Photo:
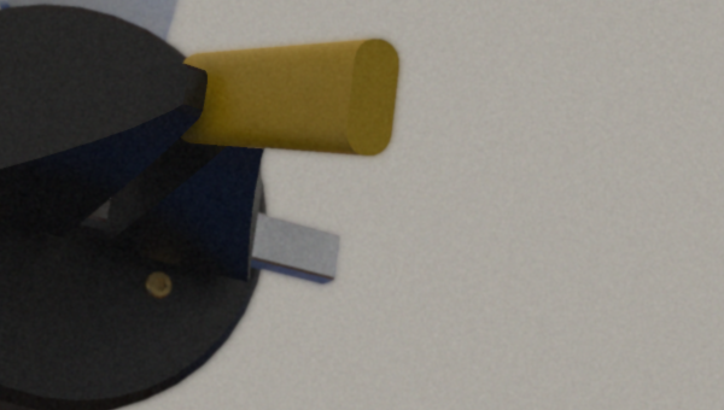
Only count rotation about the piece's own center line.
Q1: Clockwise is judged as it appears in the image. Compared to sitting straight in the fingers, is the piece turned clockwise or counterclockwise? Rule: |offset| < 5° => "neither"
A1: counterclockwise
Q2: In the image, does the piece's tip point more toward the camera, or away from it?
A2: toward
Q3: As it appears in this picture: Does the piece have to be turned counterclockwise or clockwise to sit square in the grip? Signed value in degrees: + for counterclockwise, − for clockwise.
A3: -9
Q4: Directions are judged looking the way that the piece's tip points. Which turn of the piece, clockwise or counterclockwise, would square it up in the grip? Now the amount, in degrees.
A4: counterclockwise, 9°
